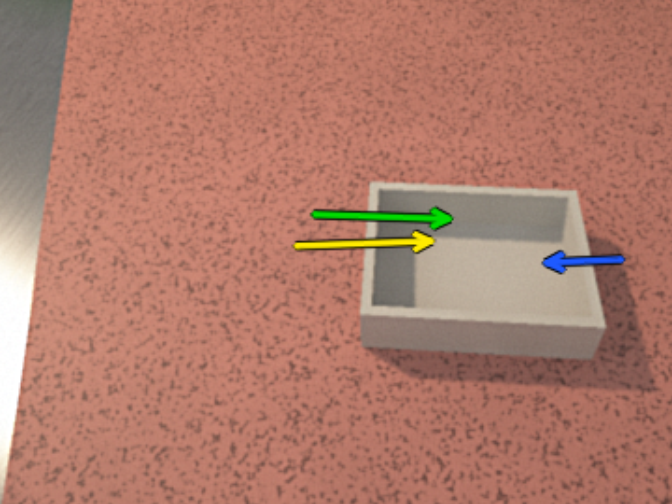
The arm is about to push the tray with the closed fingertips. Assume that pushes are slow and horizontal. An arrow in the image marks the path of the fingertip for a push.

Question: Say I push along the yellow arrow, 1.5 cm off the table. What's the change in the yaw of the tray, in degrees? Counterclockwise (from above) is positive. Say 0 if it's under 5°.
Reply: -12
